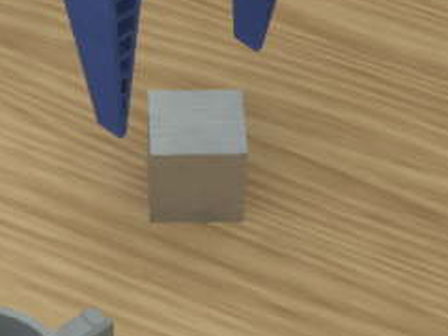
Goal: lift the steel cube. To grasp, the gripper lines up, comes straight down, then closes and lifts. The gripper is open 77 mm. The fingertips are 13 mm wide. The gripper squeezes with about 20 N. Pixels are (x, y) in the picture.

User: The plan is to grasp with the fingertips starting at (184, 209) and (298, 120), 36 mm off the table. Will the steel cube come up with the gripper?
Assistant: No.
